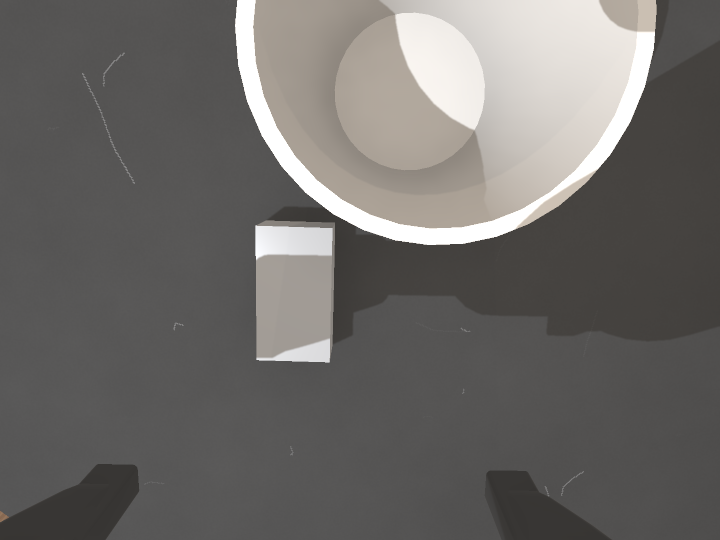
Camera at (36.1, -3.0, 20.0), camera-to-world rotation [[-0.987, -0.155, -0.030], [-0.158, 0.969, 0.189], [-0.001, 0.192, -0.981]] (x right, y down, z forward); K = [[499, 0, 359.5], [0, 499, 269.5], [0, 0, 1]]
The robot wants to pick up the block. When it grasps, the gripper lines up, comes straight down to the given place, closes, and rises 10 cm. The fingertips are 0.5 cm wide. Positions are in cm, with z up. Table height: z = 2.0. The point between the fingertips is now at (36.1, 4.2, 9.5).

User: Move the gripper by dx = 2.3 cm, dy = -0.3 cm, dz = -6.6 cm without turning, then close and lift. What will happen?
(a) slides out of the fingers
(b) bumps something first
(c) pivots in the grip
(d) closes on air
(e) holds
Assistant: a

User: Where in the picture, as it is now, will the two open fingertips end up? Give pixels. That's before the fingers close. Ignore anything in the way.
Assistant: (154, 352) and (378, 356)

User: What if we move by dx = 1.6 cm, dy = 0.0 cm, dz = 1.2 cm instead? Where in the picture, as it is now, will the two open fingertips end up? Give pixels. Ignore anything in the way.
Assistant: (38, 501) and (424, 507)

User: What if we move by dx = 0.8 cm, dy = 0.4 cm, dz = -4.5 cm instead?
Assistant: (175, 401) and (424, 405)

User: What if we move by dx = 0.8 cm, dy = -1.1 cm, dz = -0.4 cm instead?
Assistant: (117, 421) and (459, 426)

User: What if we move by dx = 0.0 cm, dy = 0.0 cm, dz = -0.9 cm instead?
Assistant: (154, 457) and (476, 463)

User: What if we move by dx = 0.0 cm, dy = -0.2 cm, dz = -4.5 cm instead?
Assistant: (200, 389) and (452, 393)

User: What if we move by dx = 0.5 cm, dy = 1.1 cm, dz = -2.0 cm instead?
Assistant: (149, 467) and (440, 471)

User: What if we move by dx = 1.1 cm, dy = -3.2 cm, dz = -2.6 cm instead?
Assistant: (151, 310) and (447, 315)
